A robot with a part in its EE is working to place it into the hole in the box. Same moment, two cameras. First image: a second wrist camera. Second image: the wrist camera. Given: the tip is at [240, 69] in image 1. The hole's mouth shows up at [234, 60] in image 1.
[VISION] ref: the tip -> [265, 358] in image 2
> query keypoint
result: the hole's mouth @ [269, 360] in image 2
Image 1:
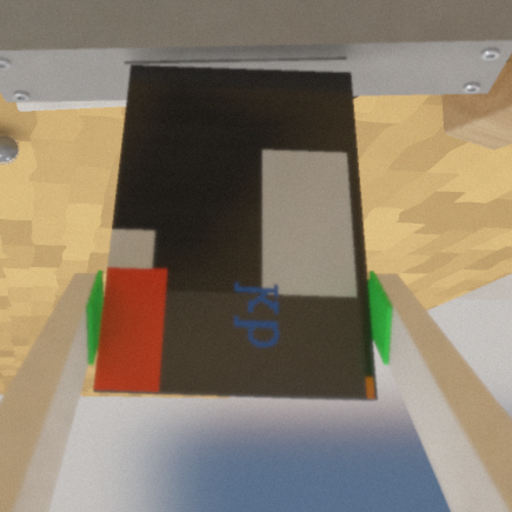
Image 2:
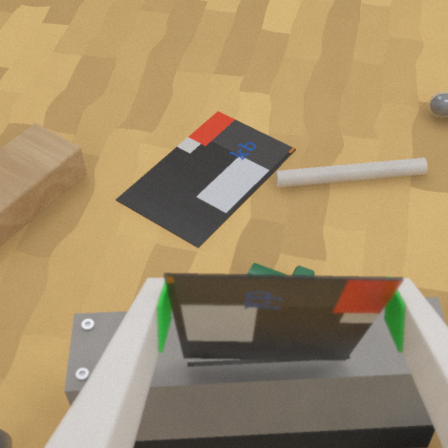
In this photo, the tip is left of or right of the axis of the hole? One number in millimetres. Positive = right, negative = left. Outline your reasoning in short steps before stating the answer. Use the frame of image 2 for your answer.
Tip at [265, 358], hole at [269, 360]
Gap along the axis ≈ 2.7 mm
Pushed straight in, it lands at [265, 362]
Its miss has a component of 4.1 px left
Scale that way ≈ 2.97 px/mm
Offset = 4.1 / 2.97 = 1.4 mm
Answer: -1.4

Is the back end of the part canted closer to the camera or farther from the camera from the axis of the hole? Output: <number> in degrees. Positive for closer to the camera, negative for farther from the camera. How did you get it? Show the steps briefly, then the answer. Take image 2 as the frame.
If it were straight, the part would be seen about 31° from end-on
It's seen about 13° from end-on
Its back end leans 31 - 13 = 18° closer to the camera, so its tip points farther from the camera
Answer: 18

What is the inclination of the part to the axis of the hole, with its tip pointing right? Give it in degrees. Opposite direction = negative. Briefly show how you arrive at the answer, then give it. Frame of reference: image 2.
Tip at [265, 358]
50 mm back along its center line: [274, 318]
If it were straight, that would be at [267, 266]
The difference has a component of 8.5 px right
At about 3.63 px/mm, that's 8.5 / 3.63 = 2.3 mm
Its back end leans asin(2.3 / 50) = 3° that way, so its tip points left
Answer: -3

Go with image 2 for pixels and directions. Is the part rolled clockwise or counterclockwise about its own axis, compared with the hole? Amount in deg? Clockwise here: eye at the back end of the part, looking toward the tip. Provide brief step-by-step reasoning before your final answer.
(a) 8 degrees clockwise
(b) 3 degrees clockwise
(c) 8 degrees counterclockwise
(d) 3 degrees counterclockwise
Across its tip, its midline runs from [187, 357] to [341, 359]
Matched to the hole, that would run from [187, 361] to [341, 355]
So it's rolled about 3° clockwise
Answer: b

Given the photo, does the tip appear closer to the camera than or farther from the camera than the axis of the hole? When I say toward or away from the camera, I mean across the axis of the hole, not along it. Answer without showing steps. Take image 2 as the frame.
Closer
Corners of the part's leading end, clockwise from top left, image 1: [136, 64], [345, 71], [345, 73], [136, 66]
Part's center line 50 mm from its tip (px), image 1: [238, 238]
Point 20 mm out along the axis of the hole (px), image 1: [235, 136]
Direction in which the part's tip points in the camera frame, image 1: [0.03, -0.82, 0.58]
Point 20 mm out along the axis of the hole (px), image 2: [270, 327]
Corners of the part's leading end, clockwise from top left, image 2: [187, 356], [341, 358], [341, 360], [187, 358]
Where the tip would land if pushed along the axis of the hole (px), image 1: [240, 58]

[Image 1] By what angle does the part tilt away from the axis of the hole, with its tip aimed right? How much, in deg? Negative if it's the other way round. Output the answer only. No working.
1
